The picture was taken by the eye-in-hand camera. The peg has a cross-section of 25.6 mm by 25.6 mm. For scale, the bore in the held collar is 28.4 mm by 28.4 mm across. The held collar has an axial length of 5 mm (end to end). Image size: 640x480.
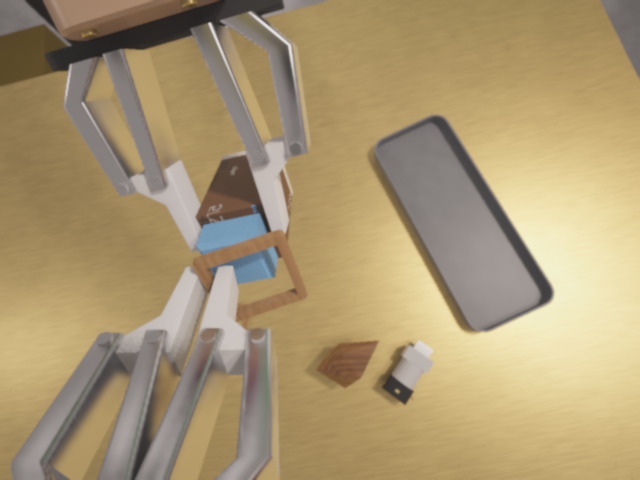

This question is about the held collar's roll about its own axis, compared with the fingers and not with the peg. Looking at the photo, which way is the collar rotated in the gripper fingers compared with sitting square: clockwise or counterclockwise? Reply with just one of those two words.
counterclockwise

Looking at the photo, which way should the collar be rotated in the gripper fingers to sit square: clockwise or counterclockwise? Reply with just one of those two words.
clockwise

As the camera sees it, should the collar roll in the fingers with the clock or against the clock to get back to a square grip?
with the clock

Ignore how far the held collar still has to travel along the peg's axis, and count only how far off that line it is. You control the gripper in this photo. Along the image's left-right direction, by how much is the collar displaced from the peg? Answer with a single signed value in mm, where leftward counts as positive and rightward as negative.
-8.0 mm

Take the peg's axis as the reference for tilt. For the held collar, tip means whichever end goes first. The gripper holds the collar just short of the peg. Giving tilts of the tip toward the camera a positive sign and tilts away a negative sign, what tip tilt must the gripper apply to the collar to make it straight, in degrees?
+6.1°

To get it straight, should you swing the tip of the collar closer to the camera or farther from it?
closer

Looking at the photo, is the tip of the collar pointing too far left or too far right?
It's pointing too far left.
